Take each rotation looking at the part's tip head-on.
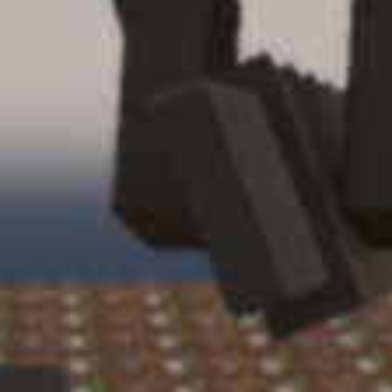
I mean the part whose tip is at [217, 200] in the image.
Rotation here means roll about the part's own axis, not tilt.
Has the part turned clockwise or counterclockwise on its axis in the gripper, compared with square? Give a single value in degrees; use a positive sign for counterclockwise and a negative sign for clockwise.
21
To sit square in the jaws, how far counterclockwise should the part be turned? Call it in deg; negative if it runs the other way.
-21
